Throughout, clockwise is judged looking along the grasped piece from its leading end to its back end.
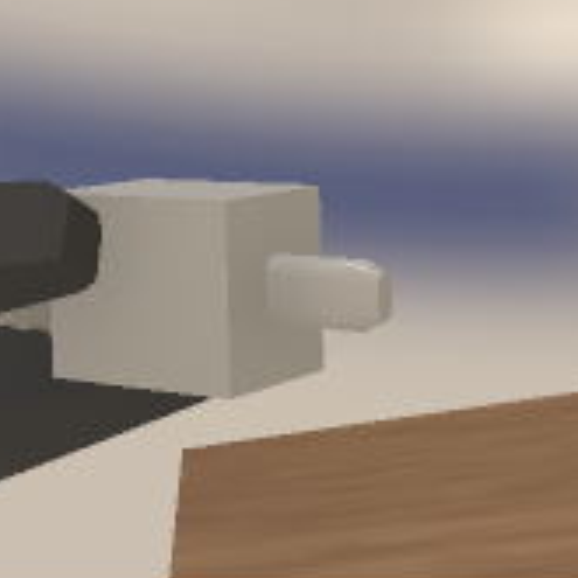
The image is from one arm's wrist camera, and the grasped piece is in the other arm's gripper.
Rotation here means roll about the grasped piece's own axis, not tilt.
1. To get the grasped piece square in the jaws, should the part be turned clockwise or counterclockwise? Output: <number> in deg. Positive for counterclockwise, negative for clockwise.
-30
